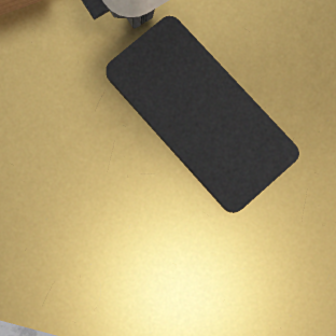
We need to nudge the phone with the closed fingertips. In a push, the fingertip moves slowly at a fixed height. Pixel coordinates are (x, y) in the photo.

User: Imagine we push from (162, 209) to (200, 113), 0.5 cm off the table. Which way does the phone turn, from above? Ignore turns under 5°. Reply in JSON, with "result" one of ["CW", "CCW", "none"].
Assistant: {"result": "none"}
